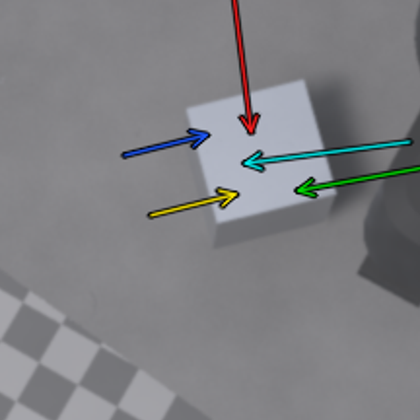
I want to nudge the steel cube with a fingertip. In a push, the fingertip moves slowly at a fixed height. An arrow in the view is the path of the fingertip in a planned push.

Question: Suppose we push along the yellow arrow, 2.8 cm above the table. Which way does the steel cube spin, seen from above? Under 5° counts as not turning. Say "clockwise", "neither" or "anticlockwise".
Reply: anticlockwise
